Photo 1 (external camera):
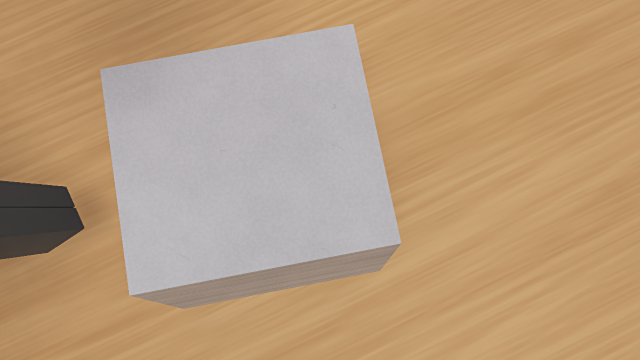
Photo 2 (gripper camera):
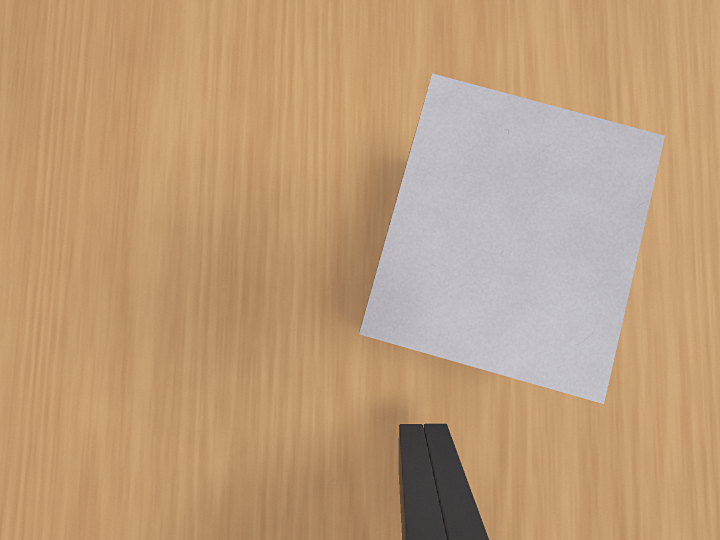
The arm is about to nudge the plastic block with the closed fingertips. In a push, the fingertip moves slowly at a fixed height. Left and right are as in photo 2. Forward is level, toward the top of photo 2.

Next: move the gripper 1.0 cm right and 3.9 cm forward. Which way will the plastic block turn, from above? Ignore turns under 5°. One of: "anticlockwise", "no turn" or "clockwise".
no turn

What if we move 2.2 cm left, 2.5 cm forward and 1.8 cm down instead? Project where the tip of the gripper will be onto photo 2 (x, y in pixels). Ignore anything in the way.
[356, 364]

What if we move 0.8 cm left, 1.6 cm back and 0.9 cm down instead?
[397, 488]
